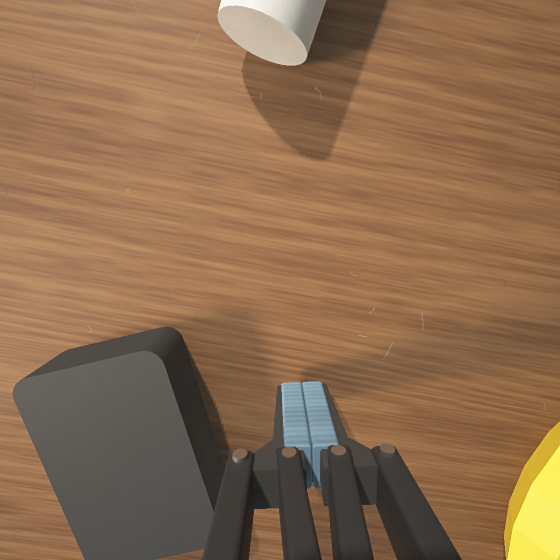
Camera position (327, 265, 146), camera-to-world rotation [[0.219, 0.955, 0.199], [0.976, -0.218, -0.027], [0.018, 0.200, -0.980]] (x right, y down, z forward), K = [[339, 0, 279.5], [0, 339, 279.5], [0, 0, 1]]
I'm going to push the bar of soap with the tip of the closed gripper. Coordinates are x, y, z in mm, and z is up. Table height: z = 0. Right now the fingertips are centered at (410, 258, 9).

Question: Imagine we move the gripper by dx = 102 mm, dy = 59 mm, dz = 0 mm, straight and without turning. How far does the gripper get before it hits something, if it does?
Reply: All the way

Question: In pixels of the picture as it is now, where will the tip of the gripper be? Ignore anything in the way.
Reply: (458, 553)

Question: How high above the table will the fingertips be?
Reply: 9 mm
